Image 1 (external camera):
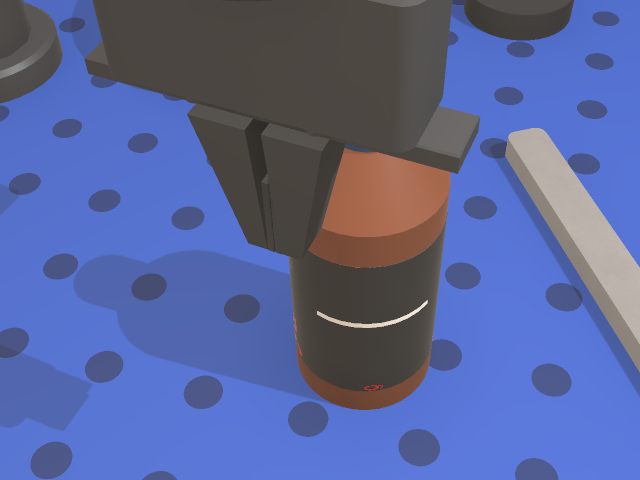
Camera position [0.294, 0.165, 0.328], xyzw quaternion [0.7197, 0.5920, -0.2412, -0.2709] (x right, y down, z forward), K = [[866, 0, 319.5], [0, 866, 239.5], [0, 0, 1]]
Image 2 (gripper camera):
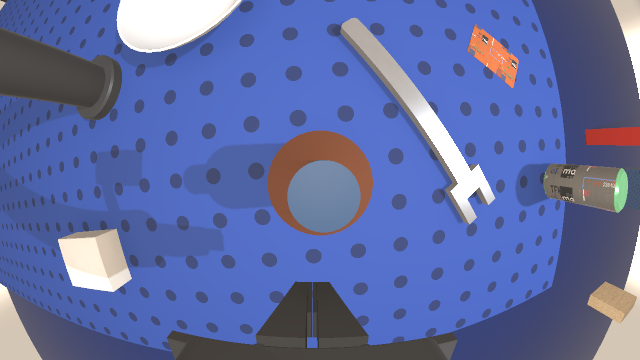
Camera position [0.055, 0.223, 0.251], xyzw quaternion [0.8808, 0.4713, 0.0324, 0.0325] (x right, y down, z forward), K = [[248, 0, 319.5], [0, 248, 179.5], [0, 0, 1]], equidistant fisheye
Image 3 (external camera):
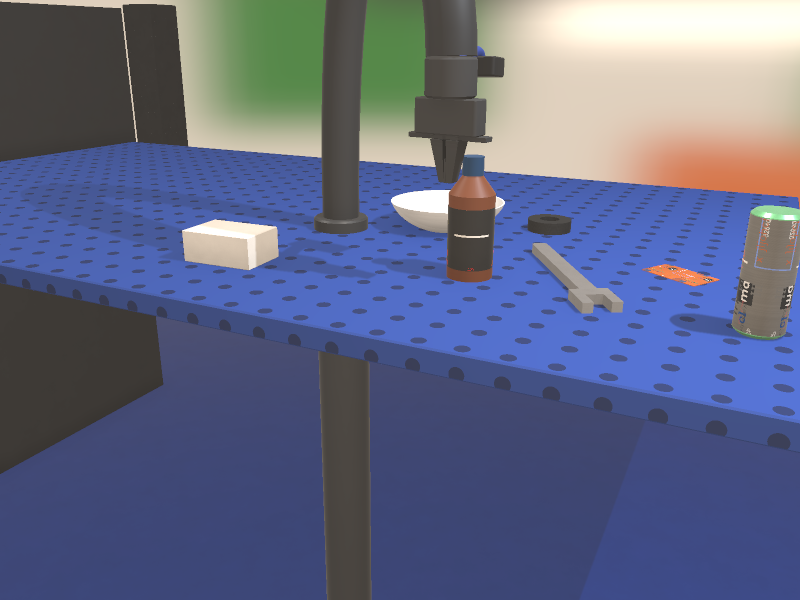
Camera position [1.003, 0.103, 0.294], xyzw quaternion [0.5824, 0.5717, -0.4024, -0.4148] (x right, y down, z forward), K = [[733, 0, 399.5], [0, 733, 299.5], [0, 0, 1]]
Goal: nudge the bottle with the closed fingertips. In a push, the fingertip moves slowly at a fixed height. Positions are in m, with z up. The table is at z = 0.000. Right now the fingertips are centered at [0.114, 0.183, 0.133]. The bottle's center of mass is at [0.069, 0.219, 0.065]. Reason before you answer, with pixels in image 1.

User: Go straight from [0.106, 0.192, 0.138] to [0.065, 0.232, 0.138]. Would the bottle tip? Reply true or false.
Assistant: Center of mass: [364, 258]
Path: [309, 203] to [402, 104]
The push is 0.138 m up, and the edge of the base is 0.030 m past the center of mass.
Tipping takes table friction over about 0.2, and most tables have more.
Answer: true
